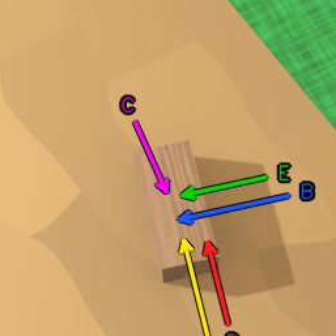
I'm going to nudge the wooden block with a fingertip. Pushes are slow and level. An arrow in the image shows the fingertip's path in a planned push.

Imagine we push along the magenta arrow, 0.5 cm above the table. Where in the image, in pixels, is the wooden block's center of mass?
(176, 211)

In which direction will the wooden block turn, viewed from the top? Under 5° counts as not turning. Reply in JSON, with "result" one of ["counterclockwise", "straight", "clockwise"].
{"result": "straight"}
